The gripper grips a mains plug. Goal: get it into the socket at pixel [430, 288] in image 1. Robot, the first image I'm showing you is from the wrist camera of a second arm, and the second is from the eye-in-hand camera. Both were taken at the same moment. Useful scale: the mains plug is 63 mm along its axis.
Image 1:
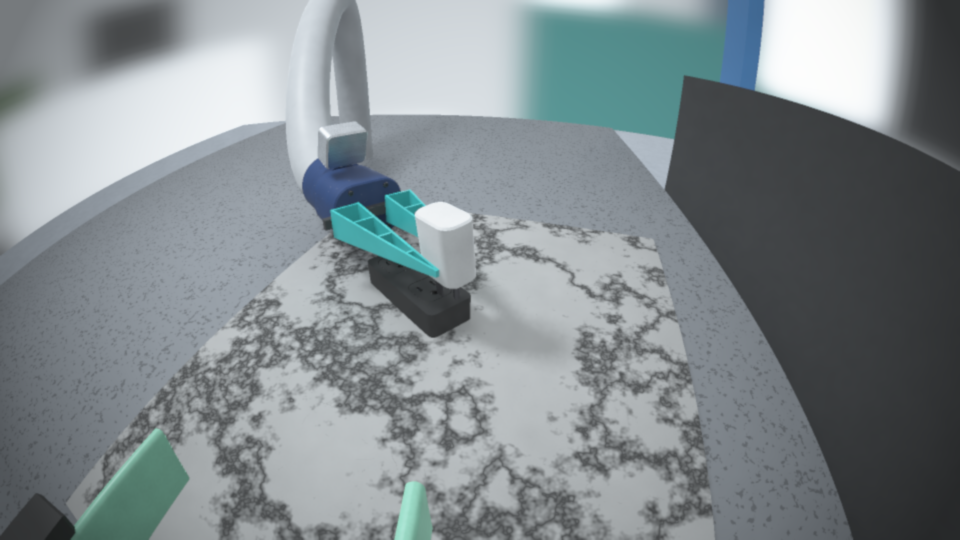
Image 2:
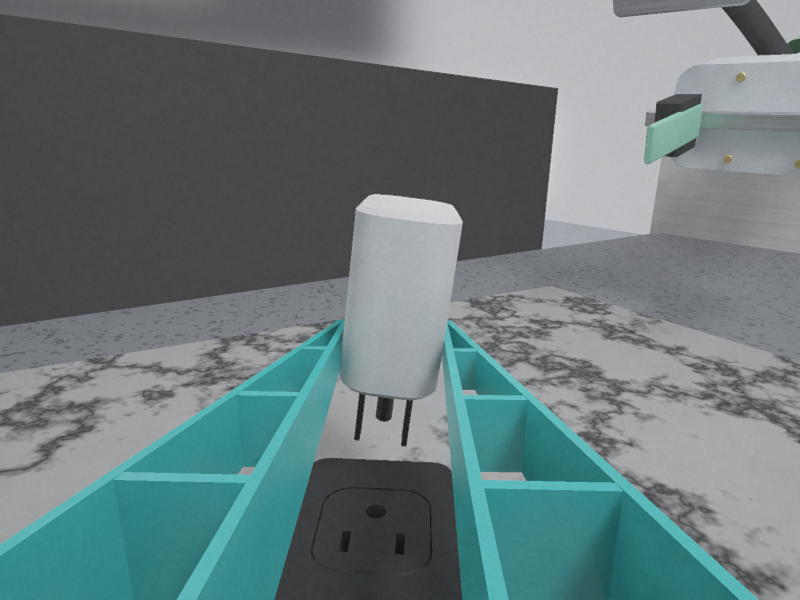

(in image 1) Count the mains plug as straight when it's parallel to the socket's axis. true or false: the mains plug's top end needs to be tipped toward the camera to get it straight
false
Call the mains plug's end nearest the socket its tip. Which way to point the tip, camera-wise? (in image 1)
Toward the camera.
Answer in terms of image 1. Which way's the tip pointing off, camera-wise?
Away from the camera.
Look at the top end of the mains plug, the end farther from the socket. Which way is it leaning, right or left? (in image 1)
Left
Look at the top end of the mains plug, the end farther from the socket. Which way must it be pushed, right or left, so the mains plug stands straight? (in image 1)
Right
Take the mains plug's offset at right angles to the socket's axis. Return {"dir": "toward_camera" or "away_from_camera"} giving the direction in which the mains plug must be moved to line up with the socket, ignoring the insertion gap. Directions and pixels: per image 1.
{"dir": "away_from_camera"}
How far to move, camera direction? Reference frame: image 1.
22 mm away from the camera.
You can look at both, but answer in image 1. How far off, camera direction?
22 mm too close to the camera.
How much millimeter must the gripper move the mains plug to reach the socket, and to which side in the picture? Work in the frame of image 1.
16 mm to the left
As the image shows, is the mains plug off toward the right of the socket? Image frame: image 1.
Yes
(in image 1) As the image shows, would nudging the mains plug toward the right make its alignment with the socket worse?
Yes
